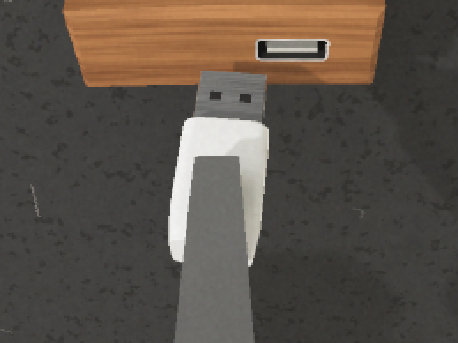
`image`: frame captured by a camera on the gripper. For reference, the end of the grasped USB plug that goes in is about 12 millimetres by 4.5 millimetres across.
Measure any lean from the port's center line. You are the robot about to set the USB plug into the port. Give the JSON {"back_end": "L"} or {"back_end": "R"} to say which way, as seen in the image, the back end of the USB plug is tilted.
{"back_end": "L"}
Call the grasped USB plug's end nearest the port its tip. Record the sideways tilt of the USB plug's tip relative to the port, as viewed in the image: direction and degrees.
Right, 5.0°
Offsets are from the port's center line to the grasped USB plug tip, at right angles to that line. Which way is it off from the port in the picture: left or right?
Left
